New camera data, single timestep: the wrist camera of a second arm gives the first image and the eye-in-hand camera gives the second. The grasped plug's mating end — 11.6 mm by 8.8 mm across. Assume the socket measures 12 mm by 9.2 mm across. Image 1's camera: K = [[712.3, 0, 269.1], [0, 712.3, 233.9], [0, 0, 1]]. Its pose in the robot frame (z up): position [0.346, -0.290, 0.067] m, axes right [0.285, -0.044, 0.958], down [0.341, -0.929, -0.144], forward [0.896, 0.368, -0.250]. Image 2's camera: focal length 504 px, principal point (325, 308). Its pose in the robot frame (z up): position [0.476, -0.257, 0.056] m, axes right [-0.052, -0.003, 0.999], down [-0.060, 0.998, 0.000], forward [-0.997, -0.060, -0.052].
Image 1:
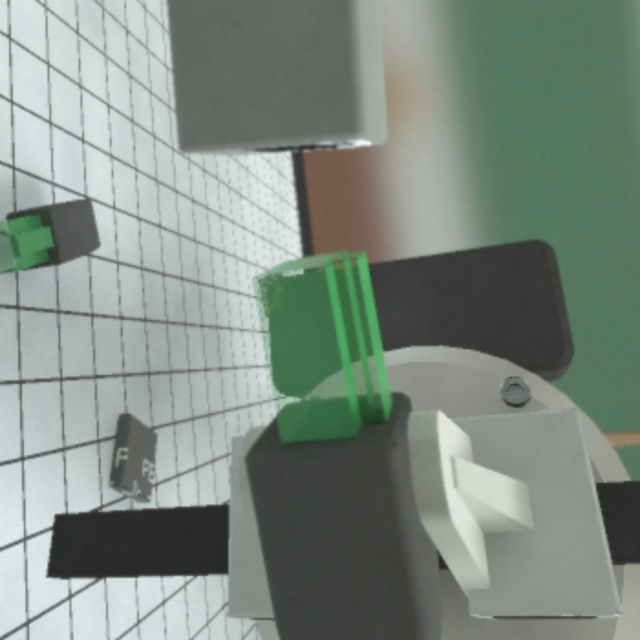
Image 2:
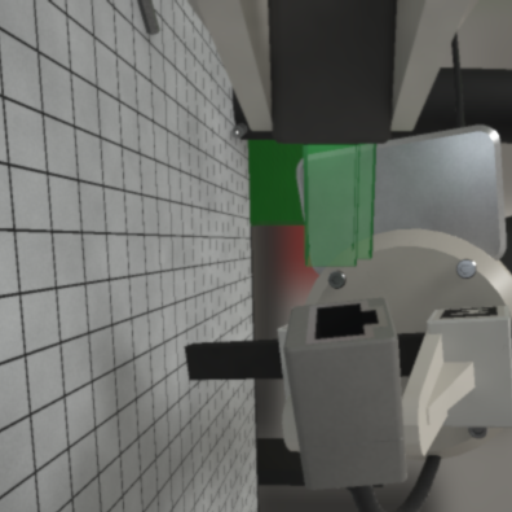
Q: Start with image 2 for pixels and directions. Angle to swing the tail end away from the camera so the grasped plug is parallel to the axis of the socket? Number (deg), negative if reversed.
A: 0
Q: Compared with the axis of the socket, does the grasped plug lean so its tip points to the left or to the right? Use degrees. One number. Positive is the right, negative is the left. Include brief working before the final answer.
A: Tip at (330, 255)
20 mm back along its center line: (331, 97)
If it were straight, that would be at (313, 98)
The difference has a component of 18.8 px to the right
At about 8.14 px/mm, that's 18.8 / 8.14 = 2.3 mm
Its tail end leans asin(2.3 / 20) = 7° that way, so its tip points to the left
Answer: -7
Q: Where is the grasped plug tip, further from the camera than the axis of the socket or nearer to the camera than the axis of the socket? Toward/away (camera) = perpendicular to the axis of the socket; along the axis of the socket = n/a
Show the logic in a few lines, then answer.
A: Image 2: tip at (330, 255), socket at (339, 320)
Image 1: tip at (302, 263), socket at (291, 148)
Let g be the gap along the axis, d the offset away from image 2's camera, and s the offset to the right in image 2
s ≈ -0.1 mm
In image 2 it looks 9.0 mm out along the axis: 0.92 g + 0.39 d = 9.0
In image 1 it looks 10.6 mm out along the axis: 1.0 g - 0.04 d - 0.01 s = 10.6
Solving: g = 10.5 mm, d = -1.8 mm
Answer: Nearer
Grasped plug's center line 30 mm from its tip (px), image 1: (359, 573)
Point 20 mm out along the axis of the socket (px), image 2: (323, 183)
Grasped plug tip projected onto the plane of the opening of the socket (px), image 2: (338, 325)
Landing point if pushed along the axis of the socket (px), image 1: (295, 148)
